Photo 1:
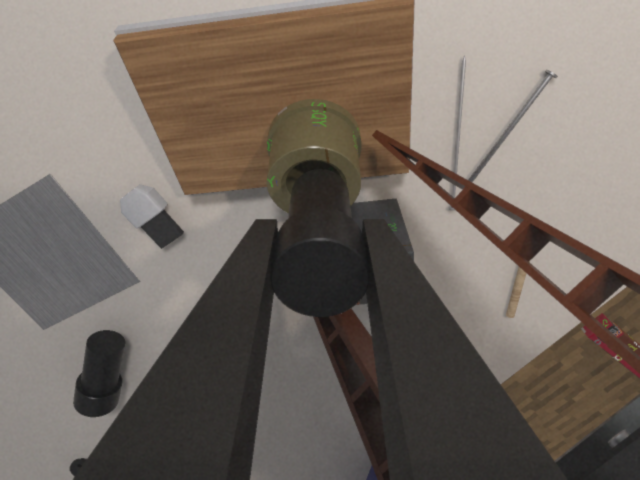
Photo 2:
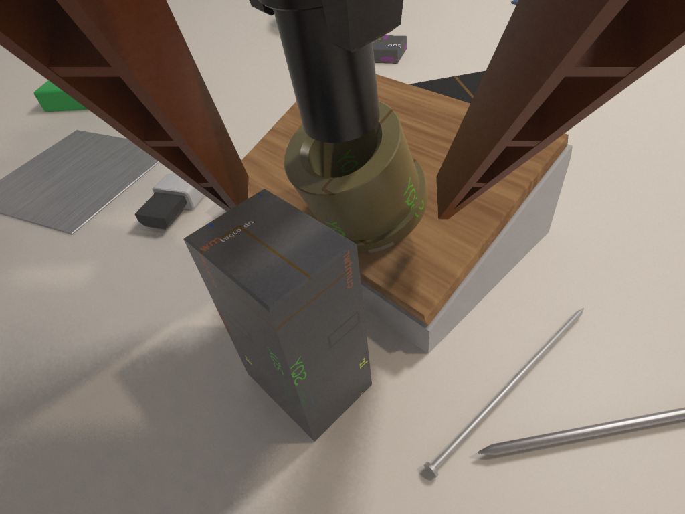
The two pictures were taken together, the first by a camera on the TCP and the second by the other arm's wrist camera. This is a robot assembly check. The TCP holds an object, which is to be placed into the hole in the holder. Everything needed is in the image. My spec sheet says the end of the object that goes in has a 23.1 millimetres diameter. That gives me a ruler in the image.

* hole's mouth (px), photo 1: (313, 186)
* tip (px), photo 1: (319, 195)
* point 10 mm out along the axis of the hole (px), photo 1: (313, 202)
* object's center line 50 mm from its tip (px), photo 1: (319, 269)
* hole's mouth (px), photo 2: (339, 143)
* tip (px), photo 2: (341, 118)
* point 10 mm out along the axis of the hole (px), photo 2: (328, 121)
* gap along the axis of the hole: 9.4 mm
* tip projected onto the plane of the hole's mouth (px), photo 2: (351, 140)
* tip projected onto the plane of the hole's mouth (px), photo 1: (319, 180)
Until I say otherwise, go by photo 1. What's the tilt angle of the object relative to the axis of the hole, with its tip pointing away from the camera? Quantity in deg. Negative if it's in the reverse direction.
15
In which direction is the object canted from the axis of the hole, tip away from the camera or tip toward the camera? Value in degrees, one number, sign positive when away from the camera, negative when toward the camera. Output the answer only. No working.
15
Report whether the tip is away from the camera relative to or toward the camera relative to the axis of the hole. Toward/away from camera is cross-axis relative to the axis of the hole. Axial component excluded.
toward
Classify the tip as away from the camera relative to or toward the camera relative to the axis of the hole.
toward
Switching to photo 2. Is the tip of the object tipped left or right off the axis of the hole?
left
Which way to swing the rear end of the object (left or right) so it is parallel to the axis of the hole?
left
